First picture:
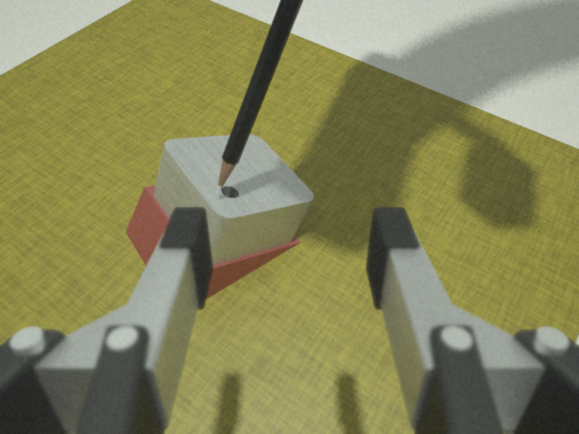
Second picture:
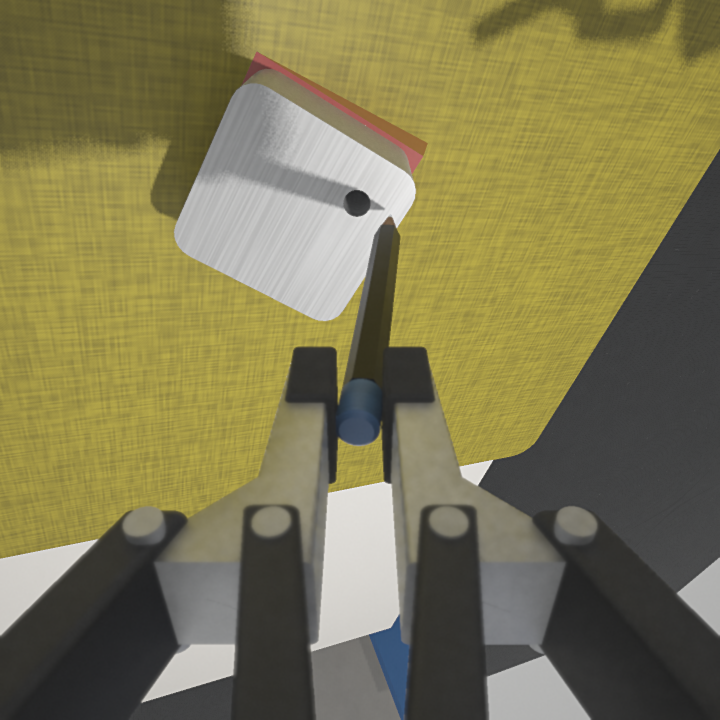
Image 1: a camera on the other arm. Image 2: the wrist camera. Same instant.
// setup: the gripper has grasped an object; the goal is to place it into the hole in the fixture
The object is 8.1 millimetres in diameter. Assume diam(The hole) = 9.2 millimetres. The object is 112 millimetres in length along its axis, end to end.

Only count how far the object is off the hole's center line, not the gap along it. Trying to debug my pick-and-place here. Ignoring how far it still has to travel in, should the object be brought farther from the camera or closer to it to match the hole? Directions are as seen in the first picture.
Farther
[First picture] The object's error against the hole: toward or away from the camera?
Toward
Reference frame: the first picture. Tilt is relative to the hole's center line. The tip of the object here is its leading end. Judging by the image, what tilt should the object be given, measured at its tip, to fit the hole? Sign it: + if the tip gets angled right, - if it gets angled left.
2°
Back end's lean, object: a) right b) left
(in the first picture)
a
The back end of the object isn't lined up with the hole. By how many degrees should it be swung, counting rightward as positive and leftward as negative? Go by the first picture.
-2°
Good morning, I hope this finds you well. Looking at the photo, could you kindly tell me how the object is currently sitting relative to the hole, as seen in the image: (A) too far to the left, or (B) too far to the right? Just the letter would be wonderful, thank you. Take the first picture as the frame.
A
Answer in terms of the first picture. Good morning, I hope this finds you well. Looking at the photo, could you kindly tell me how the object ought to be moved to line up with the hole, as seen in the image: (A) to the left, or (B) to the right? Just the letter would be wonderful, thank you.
B
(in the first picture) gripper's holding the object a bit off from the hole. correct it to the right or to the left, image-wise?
to the right
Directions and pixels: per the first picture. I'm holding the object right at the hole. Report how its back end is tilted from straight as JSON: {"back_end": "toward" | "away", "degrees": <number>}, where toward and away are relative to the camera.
{"back_end": "away", "degrees": 5}
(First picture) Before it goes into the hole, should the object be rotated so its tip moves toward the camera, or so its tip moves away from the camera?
It should be rotated so its tip moves away from the camera.
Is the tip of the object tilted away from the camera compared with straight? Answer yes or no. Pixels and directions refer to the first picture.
no
